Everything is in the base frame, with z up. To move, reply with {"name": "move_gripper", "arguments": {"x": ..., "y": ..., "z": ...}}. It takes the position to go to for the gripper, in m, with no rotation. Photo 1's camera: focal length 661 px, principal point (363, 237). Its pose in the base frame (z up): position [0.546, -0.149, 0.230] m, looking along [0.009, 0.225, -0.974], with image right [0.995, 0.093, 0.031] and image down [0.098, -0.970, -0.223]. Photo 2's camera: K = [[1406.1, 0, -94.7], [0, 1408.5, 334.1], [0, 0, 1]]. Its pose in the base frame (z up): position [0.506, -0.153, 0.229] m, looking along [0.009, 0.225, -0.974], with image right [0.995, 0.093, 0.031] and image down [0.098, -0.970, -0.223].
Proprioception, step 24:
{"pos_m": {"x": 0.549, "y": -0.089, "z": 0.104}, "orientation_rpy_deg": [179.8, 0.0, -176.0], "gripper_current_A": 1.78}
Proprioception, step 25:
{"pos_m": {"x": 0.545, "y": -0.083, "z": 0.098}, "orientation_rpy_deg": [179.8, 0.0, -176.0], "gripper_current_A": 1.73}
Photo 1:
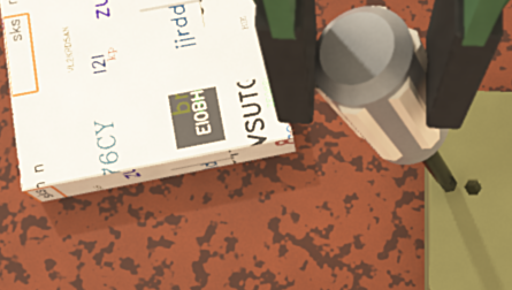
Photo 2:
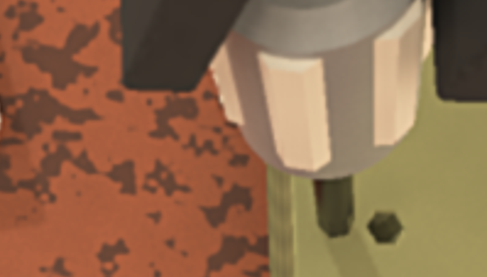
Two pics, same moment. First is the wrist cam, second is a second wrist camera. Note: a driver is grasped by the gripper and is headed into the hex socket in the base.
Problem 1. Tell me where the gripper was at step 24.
{"x": 0.549, "y": -0.089, "z": 0.104}
